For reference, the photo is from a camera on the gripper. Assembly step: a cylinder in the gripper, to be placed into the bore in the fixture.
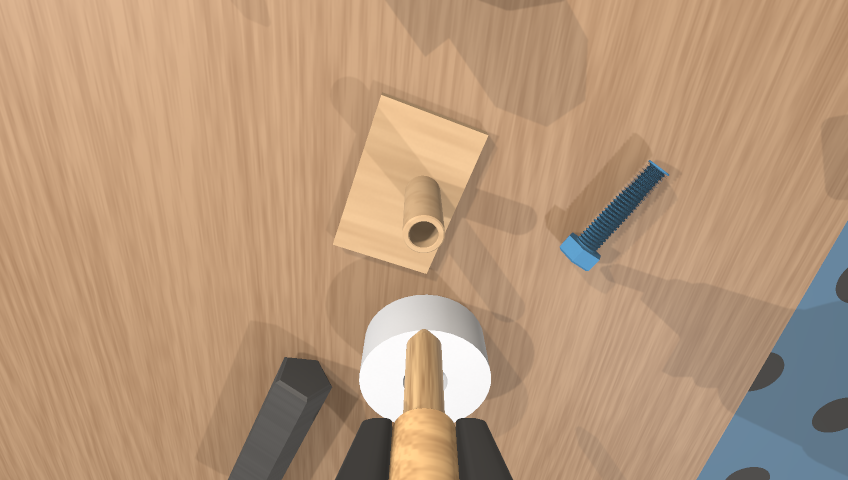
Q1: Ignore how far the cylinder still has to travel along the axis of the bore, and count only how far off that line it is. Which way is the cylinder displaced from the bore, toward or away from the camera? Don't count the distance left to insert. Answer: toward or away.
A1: away
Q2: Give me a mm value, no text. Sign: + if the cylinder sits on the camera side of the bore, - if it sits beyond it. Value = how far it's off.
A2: -7.9
